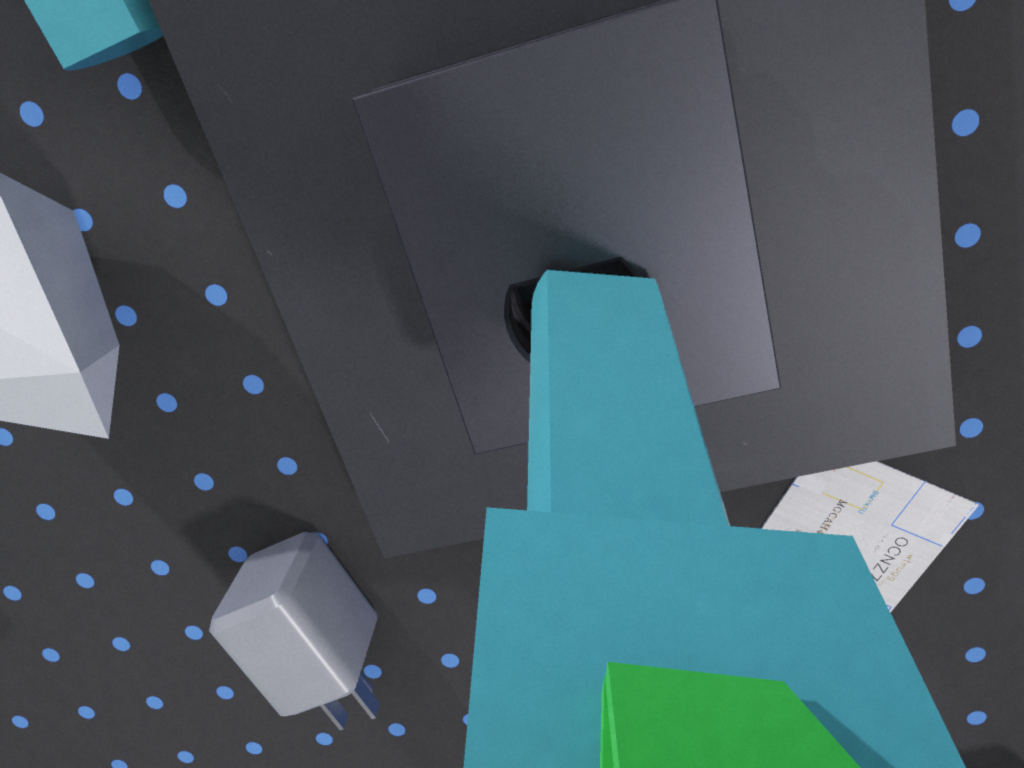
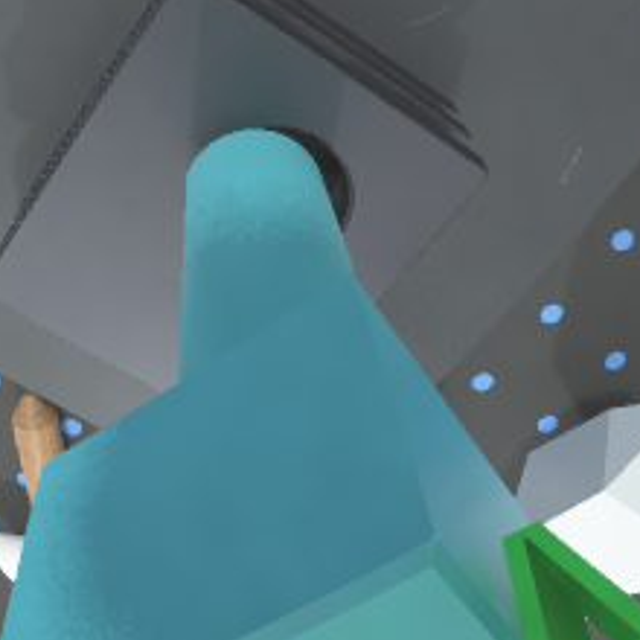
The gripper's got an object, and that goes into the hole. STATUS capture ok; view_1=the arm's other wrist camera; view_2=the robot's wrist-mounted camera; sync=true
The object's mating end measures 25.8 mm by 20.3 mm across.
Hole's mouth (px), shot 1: (575, 312)
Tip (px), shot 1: (596, 308)
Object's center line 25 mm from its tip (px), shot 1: (604, 371)
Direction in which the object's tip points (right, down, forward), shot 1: [0.03, -0.52, 0.86]
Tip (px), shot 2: (253, 197)
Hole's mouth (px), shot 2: (275, 199)
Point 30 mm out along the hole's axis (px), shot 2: (278, 284)
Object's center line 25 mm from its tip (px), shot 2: (261, 253)
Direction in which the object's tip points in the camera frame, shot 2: [0.02, -0.33, 0.94]
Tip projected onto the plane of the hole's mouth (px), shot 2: (253, 190)
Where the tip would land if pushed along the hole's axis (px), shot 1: (595, 304)
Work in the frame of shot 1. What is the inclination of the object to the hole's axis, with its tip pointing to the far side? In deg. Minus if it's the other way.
-6
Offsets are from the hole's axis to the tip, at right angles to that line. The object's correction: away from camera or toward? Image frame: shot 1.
Away from the camera.
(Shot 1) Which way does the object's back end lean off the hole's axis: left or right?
Right
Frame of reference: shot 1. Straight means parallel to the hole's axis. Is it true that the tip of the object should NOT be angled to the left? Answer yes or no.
yes
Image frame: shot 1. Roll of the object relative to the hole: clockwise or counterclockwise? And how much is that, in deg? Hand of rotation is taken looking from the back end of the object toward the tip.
Clockwise, 20°
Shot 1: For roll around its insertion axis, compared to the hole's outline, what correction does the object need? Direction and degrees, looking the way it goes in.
Counterclockwise 20°
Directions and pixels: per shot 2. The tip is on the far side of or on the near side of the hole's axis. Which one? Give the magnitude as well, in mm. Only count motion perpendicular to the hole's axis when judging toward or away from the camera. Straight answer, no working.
Near side, 1.8 mm
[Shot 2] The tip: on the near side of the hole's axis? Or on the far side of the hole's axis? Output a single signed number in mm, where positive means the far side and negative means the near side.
-1.8
